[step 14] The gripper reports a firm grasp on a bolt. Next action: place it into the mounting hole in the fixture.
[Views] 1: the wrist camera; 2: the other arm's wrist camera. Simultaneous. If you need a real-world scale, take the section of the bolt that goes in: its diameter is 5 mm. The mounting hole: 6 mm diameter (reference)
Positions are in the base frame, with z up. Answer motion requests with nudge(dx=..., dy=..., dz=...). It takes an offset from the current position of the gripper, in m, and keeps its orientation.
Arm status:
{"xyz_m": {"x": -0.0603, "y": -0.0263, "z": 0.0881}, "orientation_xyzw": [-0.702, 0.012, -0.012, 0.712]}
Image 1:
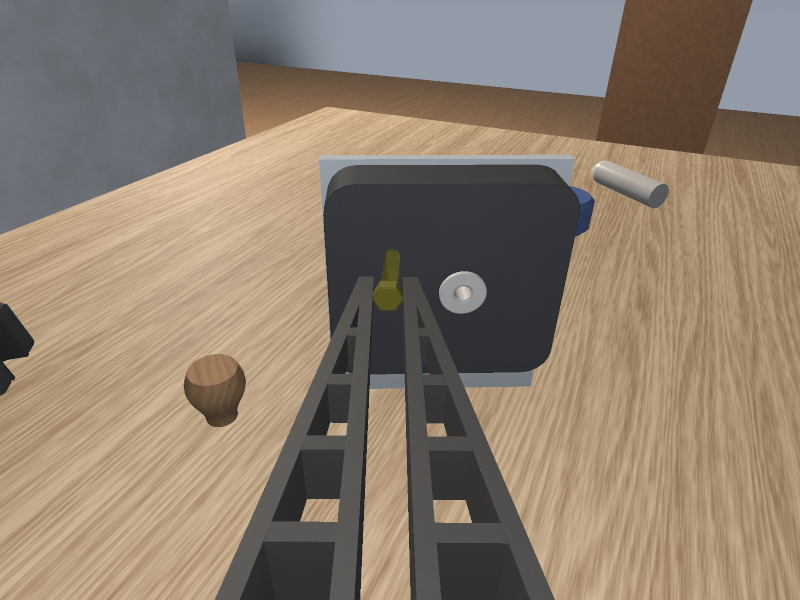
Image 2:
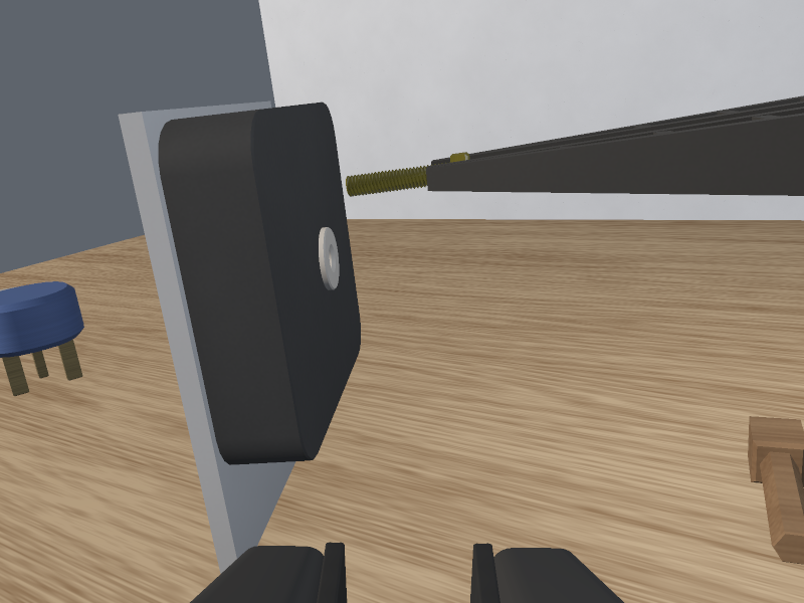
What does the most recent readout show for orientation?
[-0.702, 0.012, -0.012, 0.712]
